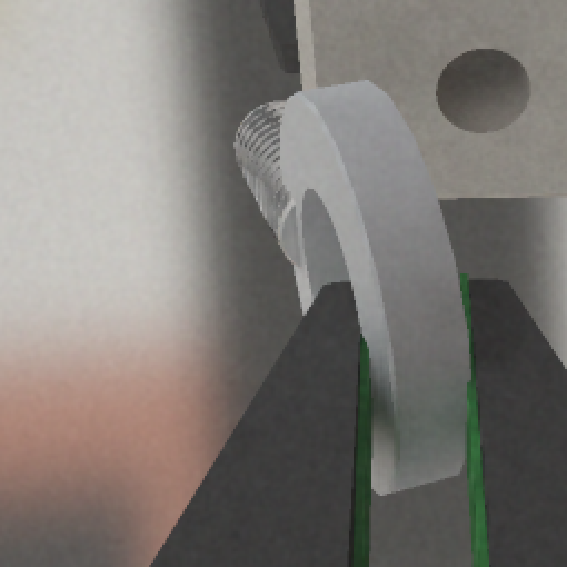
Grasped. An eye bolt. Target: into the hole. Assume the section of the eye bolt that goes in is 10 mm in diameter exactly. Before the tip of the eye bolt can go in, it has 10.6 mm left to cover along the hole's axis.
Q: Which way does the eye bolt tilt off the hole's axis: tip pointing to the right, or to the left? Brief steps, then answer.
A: Tip at (278, 142)
30 mm back along its center line: (359, 281)
If it were straight, that would be at (250, 328)
The difference has a component of 109.3 px to the right
At about 11.56 px/mm, that's 109.3 / 11.56 = 9.5 mm
Its tail end leans asin(9.5 / 30) = 18° that way, so its tip points to the left
Final answer: left
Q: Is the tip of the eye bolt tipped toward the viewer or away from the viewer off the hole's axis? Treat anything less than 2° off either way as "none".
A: away
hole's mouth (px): (483, 92)
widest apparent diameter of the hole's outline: 95 px
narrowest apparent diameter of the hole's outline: 84 px
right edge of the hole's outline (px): (530, 93)
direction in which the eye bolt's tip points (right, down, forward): [-0.35, -0.55, 0.76]
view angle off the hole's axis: 30°
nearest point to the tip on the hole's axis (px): (489, 141)
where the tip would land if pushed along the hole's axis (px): (286, 92)
